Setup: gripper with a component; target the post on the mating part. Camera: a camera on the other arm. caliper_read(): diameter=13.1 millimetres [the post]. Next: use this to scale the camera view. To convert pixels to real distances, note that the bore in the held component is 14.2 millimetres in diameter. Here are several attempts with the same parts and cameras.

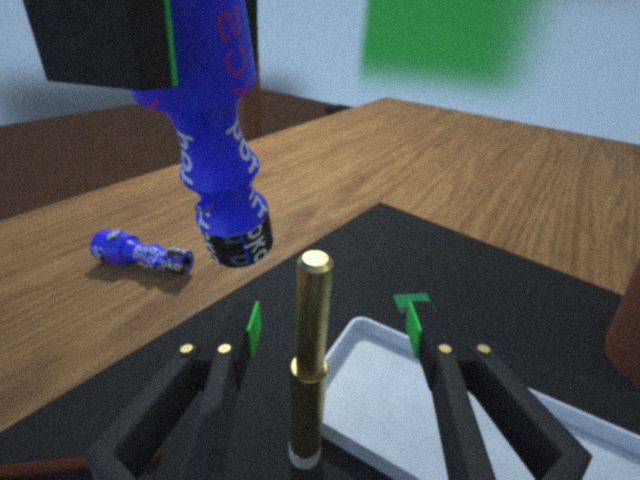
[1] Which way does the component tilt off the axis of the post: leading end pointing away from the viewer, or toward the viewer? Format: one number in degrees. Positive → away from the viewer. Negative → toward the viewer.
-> 15.6
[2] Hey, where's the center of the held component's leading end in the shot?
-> (241, 242)
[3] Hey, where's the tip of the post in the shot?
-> (315, 257)
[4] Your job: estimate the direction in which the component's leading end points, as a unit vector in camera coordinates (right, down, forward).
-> [0.00, 0.65, 0.76]

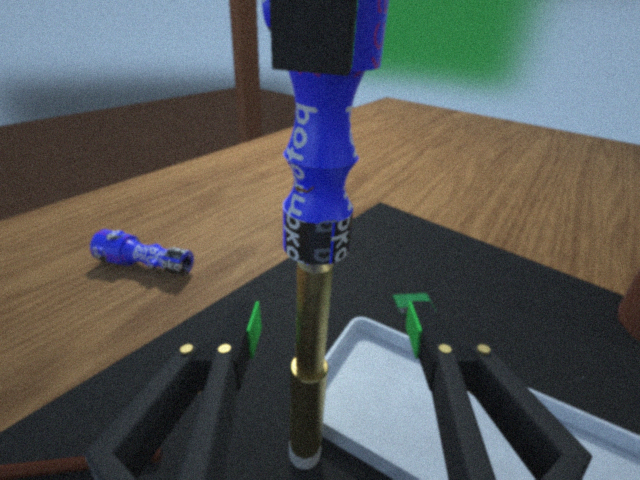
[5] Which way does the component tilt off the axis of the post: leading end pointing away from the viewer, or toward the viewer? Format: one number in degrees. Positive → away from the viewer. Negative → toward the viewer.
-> 0.0
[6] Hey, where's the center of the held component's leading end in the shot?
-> (316, 246)
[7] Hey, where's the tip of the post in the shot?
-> (315, 257)
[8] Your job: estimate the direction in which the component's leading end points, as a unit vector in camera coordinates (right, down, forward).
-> [-0.06, 0.83, 0.55]

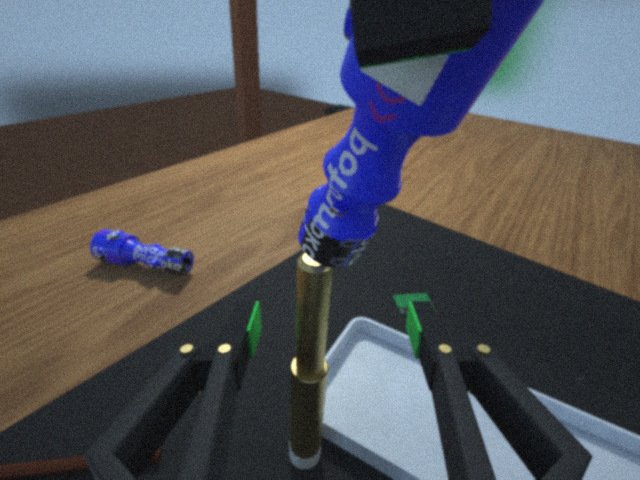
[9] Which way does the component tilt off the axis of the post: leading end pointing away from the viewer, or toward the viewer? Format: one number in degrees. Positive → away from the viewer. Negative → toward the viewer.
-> 21.8
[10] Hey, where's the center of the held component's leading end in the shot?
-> (330, 239)
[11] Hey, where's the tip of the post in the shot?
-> (315, 257)
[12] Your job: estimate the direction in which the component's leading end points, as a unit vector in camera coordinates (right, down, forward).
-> [-0.26, 0.54, 0.80]

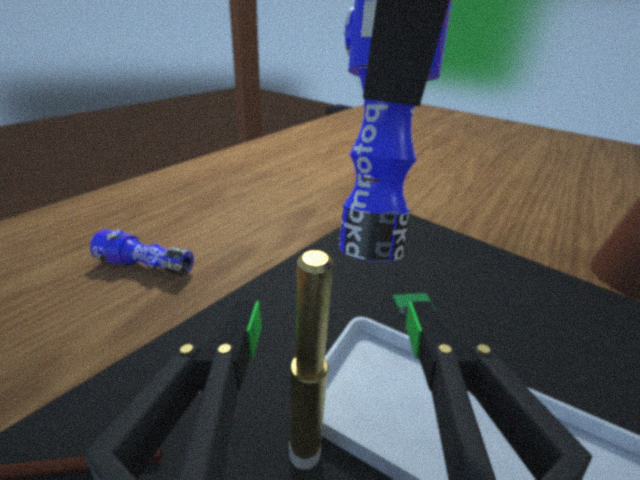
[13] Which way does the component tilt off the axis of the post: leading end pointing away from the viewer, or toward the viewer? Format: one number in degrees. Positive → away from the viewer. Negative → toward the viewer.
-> -17.3
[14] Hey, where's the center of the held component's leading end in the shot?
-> (370, 250)
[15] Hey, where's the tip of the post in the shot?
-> (315, 257)
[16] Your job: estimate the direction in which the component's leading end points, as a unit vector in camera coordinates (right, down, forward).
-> [-0.09, 0.96, 0.28]

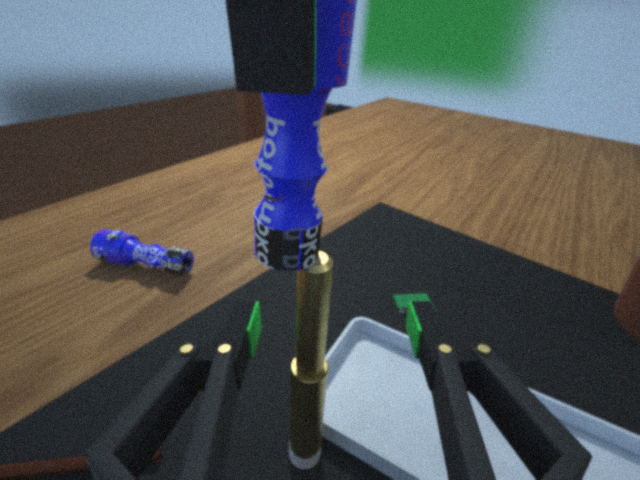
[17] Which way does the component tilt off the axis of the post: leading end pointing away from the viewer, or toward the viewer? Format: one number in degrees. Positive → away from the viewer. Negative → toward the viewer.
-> -0.4
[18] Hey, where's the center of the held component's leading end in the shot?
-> (287, 252)
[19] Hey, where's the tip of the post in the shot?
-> (315, 257)
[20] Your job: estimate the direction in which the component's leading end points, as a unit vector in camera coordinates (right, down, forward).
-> [-0.10, 0.83, 0.54]

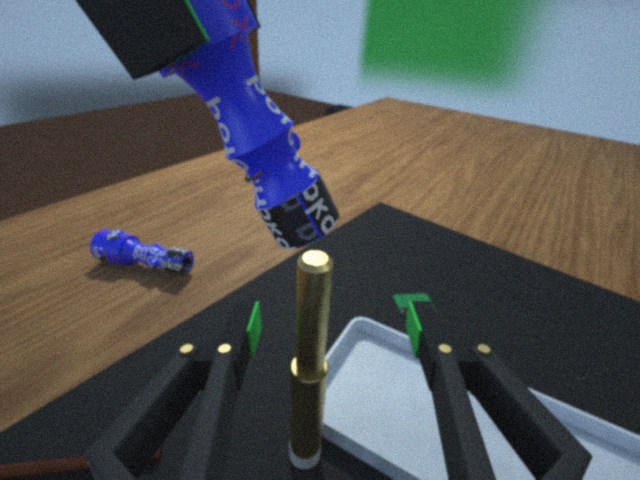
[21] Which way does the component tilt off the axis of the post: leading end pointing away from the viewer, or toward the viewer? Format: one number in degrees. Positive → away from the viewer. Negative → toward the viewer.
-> -2.7
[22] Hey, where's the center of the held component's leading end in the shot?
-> (308, 228)
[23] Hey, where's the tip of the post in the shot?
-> (315, 257)
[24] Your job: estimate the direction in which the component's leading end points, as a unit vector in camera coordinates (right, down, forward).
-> [0.42, 0.78, 0.47]

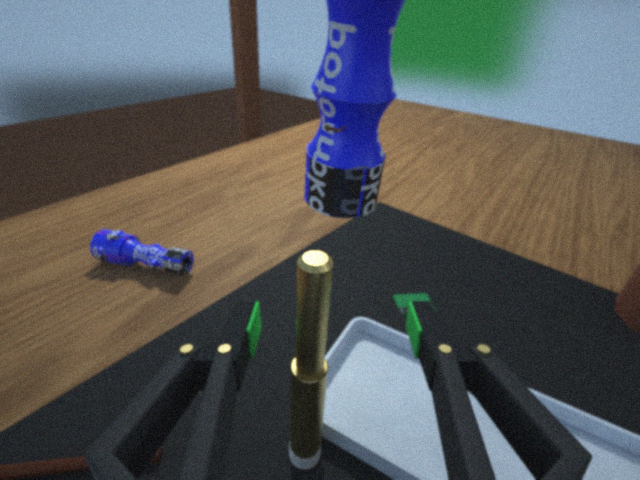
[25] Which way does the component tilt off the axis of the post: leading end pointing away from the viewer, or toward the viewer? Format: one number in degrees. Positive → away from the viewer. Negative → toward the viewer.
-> 4.9
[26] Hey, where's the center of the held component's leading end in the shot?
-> (340, 198)
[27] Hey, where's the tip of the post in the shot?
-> (315, 257)
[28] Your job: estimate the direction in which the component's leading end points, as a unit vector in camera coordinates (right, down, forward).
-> [-0.08, 0.78, 0.62]

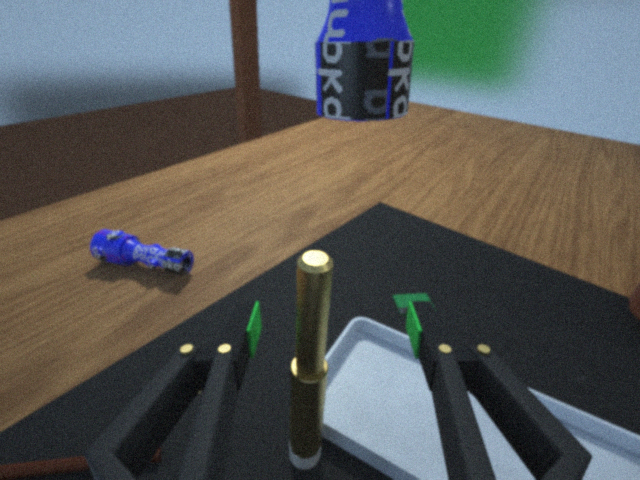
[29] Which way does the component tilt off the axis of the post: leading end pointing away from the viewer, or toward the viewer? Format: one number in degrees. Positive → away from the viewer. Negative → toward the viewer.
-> -3.5
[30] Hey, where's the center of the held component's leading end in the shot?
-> (361, 112)
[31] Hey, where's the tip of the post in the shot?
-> (315, 257)
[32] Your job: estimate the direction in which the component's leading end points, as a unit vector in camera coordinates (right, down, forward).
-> [0.01, 0.87, 0.50]
